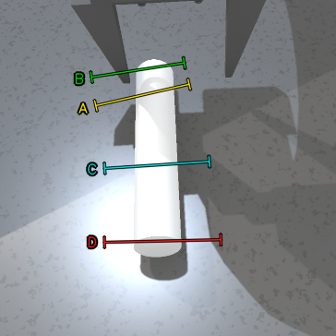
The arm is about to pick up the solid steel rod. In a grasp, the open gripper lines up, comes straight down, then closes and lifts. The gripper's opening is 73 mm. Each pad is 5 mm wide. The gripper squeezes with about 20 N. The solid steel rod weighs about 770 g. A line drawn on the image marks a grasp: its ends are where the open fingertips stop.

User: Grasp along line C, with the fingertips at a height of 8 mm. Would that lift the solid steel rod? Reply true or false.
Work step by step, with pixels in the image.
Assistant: Open fingertips: (104, 168) and (209, 161)
Way in: clear.
The fingers overlap it by 21 mm from their tips.
Width at the pads: 28 mm
Once gripped, the pads press on it head-on.
Weight: about 770 g
Center of mass: (156, 149), 9 mm horizontally from the middle of where it's gripped
The pads can hold that.
Answer: true
